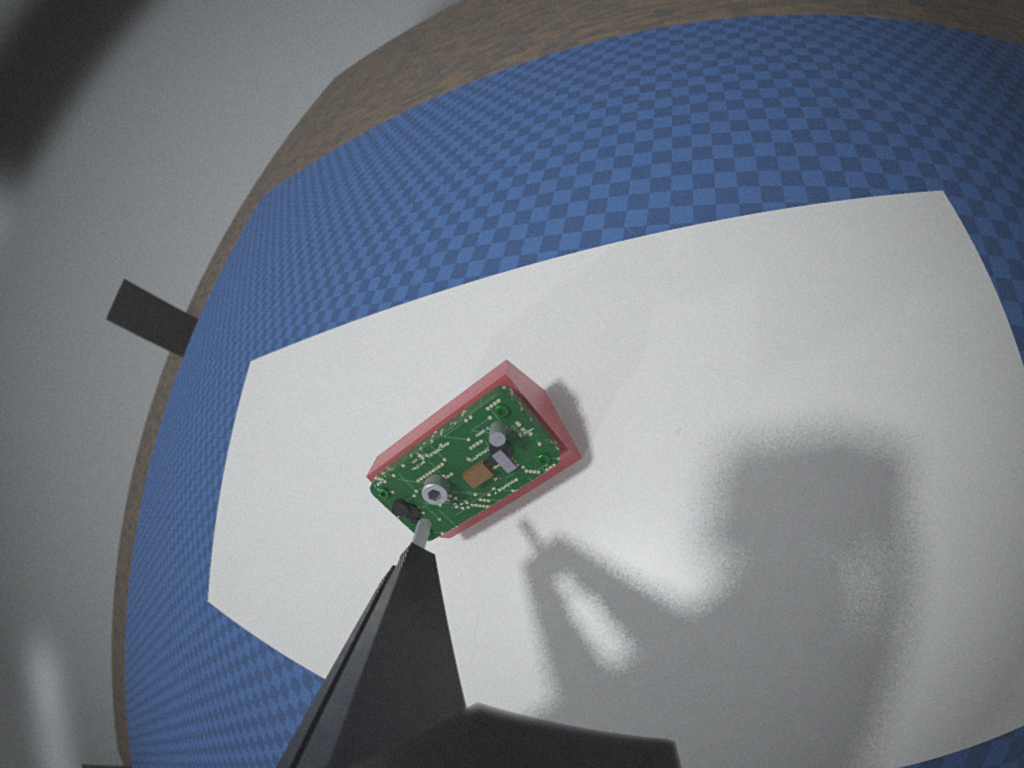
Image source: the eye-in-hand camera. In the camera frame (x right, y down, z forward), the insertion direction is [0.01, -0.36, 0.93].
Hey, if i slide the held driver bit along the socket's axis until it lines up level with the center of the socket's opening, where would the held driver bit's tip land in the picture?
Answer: (432, 496)
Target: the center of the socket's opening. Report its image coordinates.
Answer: (434, 495)
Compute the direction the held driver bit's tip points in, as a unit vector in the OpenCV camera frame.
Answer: [0.02, -0.37, 0.93]
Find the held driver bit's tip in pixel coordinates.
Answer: (424, 522)
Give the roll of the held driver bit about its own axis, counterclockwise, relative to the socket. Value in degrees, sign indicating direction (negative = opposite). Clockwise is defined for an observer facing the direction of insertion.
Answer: 17
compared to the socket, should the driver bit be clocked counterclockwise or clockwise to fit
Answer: clockwise
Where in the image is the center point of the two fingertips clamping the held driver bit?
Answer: (407, 565)
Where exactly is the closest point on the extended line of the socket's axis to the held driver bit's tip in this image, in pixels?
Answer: (427, 521)
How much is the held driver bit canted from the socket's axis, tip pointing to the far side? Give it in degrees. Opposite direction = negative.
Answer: -1
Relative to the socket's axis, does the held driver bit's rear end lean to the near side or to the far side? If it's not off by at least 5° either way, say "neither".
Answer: neither
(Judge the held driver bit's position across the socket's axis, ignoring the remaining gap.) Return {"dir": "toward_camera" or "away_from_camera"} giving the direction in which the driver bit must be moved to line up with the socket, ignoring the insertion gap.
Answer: {"dir": "toward_camera"}
